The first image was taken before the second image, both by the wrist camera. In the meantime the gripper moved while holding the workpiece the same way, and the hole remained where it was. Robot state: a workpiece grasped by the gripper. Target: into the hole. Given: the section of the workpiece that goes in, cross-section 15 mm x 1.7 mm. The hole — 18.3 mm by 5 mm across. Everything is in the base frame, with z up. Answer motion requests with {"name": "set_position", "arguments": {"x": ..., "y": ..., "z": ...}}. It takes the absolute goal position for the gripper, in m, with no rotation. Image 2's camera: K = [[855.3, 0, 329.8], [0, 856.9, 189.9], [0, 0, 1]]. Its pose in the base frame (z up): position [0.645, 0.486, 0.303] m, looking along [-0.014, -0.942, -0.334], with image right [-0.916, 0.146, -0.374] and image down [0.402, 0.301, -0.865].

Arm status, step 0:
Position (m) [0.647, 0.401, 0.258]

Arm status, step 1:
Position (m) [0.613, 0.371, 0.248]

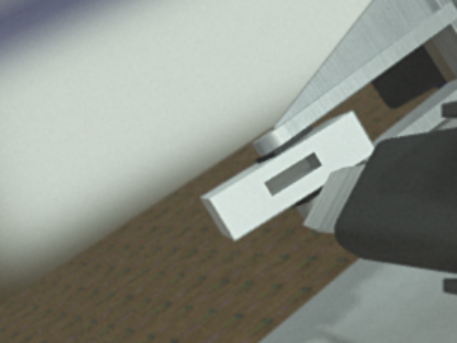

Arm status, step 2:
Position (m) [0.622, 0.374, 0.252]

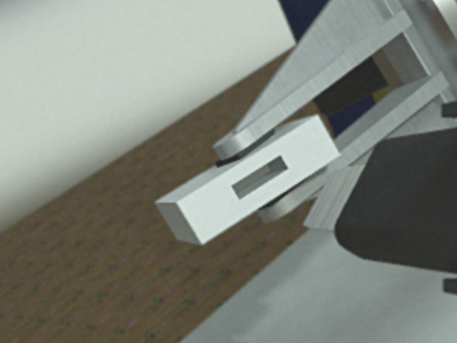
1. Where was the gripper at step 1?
[0.613, 0.371, 0.248]
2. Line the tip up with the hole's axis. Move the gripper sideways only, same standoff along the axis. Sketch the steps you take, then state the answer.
Now at [0.622, 0.374, 0.252]
Move by [-0.008, -0.003, 0.003]
x: 0.622 - 0.008 = 0.614
y: 0.374 - 0.003 = 0.371
z: 0.252 + 0.003 = 0.255
=> {"name": "set_position", "arguments": {"x": 0.614, "y": 0.371, "z": 0.255}}
